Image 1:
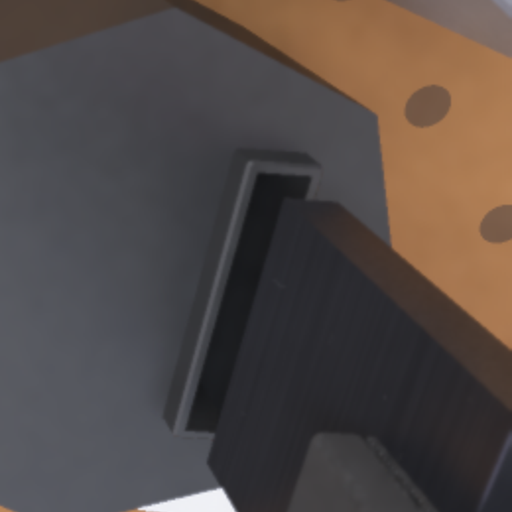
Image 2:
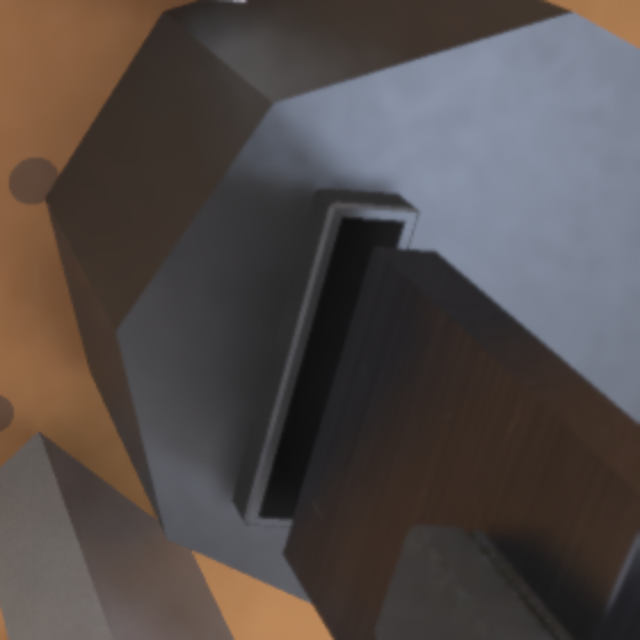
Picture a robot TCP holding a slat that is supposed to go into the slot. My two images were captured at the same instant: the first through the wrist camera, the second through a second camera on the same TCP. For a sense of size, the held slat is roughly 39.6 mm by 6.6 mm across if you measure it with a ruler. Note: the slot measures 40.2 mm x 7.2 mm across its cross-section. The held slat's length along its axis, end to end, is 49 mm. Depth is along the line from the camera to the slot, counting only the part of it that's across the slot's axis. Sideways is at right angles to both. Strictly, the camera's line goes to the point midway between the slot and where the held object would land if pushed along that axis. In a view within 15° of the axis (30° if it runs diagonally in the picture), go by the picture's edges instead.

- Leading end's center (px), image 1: x=267, y=339
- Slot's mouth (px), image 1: x=245, y=310
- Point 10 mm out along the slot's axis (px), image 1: x=274, y=347
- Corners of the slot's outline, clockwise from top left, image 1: x=257, y=172, x=312, y=175, x=234, y=434, x=184, y=431
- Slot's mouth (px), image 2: x=327, y=377
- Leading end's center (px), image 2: x=353, y=410
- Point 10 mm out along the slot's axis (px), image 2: x=361, y=420
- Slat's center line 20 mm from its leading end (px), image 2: x=435, y=510
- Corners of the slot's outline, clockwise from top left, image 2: x=341, y=216, x=406, y=220, x=315, y=521, x=257, y=517
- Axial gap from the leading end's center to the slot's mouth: 7.8 mm
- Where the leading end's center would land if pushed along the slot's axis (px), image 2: x=327, y=377
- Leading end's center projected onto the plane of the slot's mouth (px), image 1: x=245, y=310
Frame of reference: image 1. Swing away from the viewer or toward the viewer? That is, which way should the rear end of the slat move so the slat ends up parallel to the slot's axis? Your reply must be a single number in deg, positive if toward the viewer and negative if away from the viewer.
-0.4
